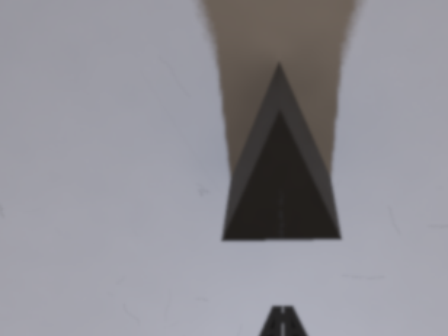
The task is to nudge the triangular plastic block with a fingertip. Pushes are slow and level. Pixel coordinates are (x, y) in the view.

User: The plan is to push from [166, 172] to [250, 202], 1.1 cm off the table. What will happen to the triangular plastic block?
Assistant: It slides, and turns counterclockwise by about 40° (seen from above).
